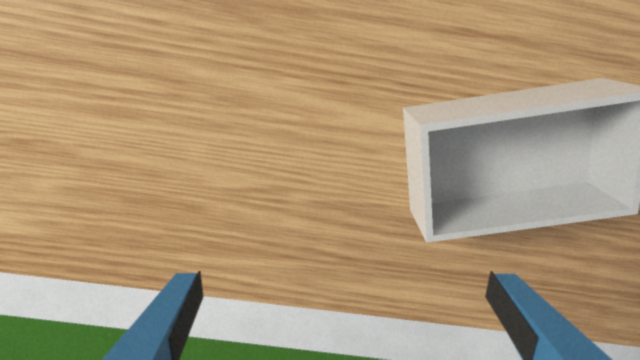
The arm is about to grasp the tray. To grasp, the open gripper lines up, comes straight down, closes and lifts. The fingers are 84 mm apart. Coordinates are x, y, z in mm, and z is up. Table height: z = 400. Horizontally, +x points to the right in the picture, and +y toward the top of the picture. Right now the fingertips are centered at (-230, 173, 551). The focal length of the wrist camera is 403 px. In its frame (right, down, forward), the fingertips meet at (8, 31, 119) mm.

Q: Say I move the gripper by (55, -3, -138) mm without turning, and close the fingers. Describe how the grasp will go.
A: It's held firmly, and lifts cleanly.
